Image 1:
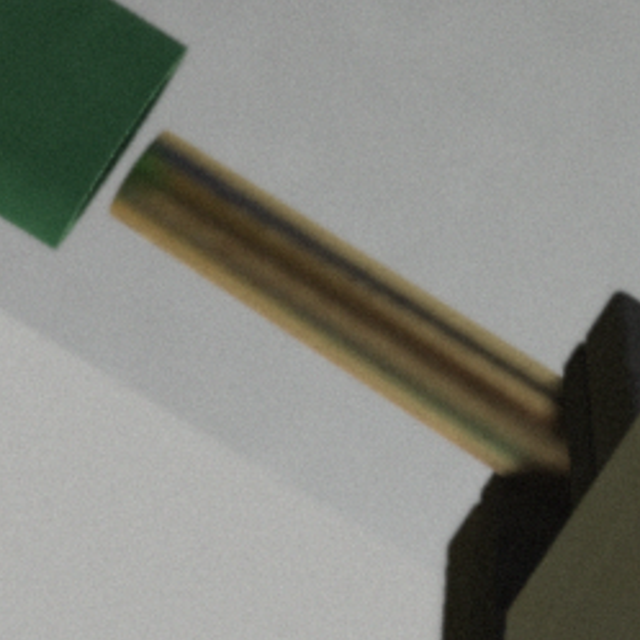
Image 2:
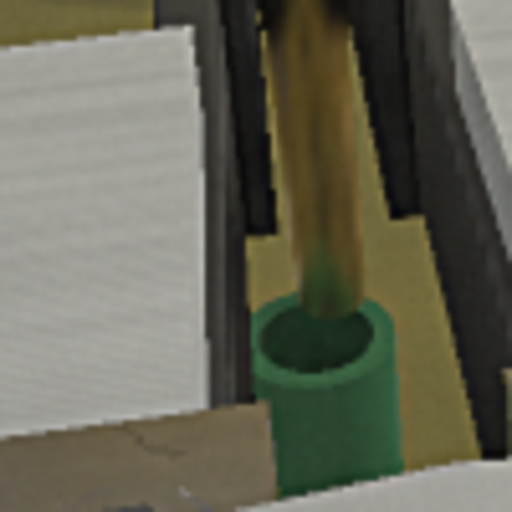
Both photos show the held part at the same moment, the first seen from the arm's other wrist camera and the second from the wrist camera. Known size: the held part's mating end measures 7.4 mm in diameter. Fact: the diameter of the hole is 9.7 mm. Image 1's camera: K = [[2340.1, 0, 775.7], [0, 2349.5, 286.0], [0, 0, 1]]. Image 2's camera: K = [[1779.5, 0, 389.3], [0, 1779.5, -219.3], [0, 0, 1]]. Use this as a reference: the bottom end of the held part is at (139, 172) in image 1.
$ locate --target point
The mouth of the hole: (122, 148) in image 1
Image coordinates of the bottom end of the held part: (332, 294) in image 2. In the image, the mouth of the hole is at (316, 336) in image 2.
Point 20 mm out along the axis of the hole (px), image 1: (428, 340)
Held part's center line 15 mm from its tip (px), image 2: (318, 155)
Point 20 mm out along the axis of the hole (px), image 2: (299, 125)
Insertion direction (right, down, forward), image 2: [0.05, 0.95, 0.32]
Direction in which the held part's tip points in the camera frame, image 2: [0.06, 0.89, 0.45]
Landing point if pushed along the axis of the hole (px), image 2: (333, 307)
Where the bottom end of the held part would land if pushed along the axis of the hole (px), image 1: (118, 159)

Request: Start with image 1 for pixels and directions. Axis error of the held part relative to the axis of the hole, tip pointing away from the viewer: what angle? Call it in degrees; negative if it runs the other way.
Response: 8

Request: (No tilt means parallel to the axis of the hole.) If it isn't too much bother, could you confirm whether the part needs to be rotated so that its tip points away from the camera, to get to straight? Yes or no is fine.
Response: No

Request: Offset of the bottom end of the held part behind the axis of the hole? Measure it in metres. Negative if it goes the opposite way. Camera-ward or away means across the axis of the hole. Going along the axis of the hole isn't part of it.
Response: 0.004

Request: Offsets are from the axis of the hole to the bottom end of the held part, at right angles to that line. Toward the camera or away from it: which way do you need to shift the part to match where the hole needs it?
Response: Toward

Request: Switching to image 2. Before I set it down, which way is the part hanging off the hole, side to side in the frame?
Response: Right
